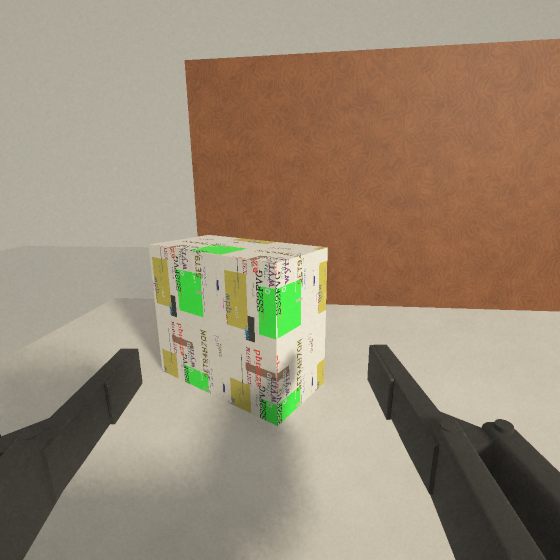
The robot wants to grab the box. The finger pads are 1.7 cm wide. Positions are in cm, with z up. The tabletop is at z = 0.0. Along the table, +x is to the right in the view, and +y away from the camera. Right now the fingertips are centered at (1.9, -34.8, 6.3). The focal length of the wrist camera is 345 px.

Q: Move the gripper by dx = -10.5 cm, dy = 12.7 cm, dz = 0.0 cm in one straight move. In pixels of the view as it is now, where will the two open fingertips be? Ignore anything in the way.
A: (70, 285) and (196, 284)

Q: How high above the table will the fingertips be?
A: 6.3 cm

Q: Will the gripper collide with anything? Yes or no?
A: Yes
